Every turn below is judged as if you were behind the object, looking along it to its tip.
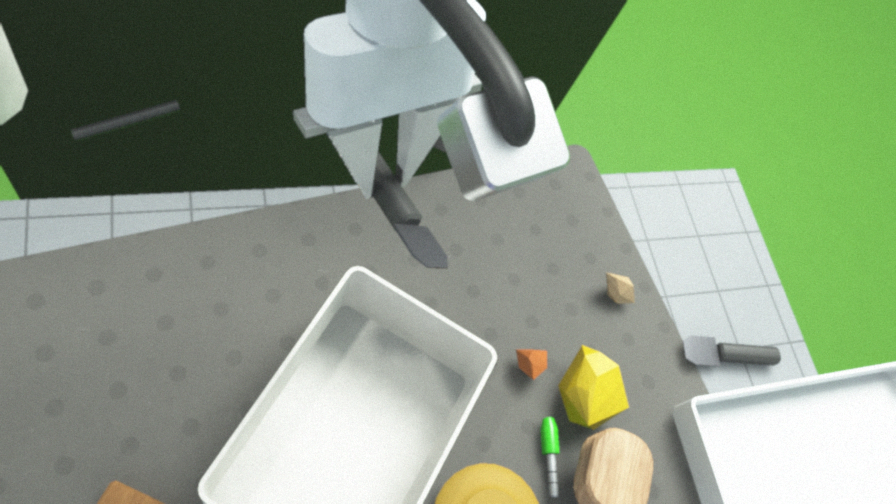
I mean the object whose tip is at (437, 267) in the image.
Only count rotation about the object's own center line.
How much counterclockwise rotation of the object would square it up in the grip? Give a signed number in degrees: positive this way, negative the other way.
-30.2
